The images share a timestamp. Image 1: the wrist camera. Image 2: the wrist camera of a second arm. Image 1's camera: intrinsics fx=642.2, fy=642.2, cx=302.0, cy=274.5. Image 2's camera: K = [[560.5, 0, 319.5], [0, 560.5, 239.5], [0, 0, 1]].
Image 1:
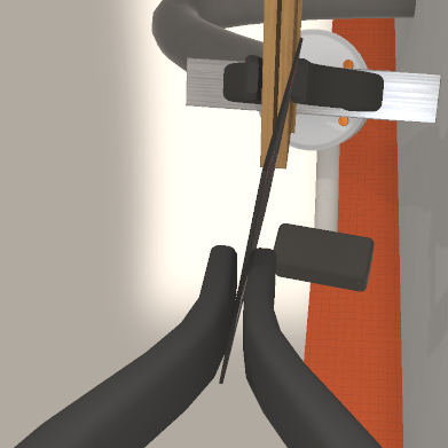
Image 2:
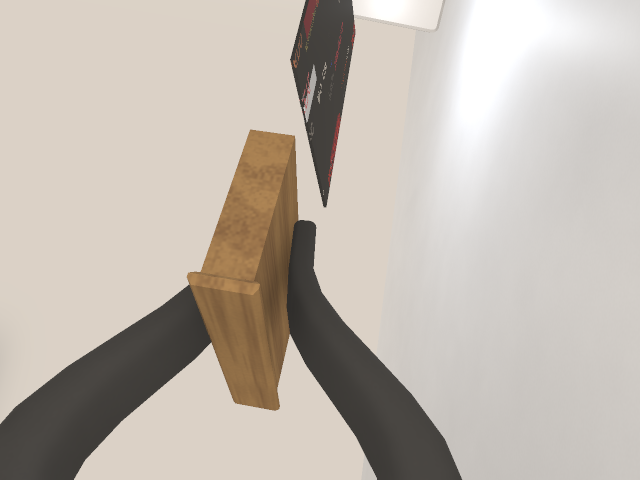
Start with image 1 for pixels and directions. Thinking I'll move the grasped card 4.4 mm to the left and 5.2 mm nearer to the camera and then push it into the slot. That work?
Not yet. Tilt the grasped card's back end 2 deg to the right, pivoting on its tip. Roll it 9 deg anticlockwise, as seen from its back end. Then make that move, and guide it straight in.
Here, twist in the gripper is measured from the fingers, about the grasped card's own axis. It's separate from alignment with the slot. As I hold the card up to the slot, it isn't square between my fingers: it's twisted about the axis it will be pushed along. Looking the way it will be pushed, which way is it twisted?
Clockwise
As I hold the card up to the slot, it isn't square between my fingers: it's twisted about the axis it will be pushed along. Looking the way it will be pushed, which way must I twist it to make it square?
Counterclockwise
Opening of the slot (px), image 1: (276, 82)
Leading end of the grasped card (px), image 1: (283, 125)
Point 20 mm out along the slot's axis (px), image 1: (271, 104)
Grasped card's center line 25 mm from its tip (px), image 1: (274, 159)
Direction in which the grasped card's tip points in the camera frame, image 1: [0.08, -0.58, 0.81]
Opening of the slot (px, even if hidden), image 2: (280, 220)
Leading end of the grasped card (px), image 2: (310, 144)
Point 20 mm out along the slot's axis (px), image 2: (296, 161)
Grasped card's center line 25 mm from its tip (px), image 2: (323, 81)
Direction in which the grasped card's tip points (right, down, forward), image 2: [-0.14, 0.82, -0.55]
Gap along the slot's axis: 21.4 mm
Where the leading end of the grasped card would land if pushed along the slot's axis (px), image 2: (294, 208)
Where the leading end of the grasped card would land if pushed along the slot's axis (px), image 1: (286, 100)
